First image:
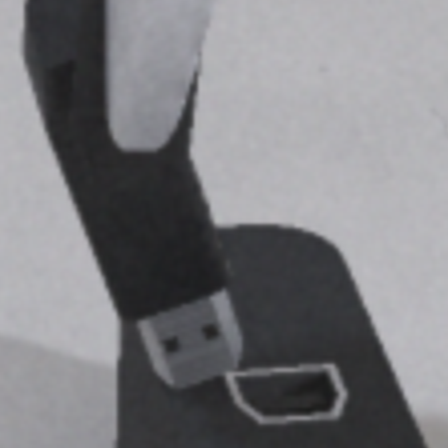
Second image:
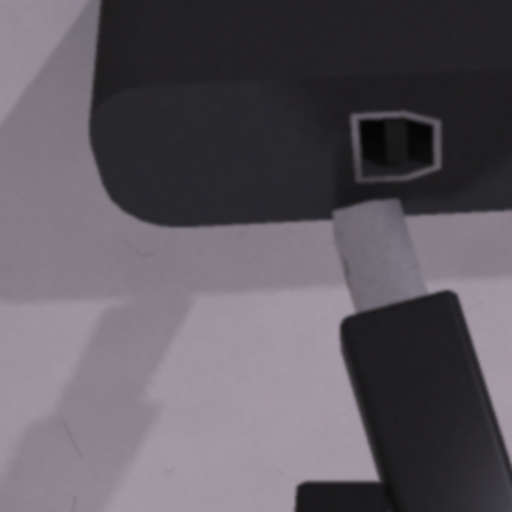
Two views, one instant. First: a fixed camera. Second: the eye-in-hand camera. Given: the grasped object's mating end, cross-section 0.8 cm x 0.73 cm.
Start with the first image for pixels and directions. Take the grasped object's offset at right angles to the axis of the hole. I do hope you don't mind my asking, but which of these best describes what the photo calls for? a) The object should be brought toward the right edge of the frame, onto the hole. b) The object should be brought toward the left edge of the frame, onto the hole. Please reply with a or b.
a
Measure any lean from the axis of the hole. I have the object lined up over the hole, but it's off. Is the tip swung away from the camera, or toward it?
Away from the camera.
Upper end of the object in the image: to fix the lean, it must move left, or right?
right
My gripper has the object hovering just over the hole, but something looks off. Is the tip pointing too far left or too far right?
Too far right.
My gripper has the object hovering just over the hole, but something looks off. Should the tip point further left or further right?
Further left.
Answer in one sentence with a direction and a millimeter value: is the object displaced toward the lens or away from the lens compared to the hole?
It is displaced 2.2 mm away from the lens.
